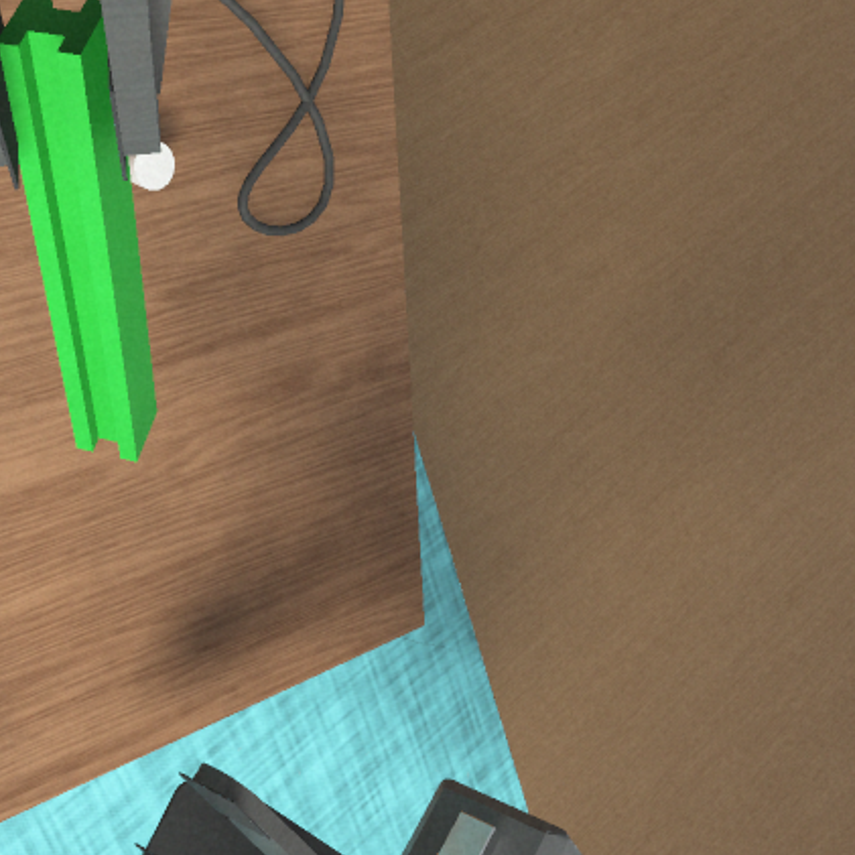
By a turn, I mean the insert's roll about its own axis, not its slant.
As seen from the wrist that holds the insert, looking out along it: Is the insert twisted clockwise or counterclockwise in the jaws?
clockwise
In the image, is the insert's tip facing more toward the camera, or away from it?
away
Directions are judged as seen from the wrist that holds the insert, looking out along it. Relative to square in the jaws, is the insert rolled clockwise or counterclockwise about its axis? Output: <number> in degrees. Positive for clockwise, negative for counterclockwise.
20.2
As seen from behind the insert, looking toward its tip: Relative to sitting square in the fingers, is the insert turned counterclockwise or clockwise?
clockwise
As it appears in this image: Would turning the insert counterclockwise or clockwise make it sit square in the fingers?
counterclockwise
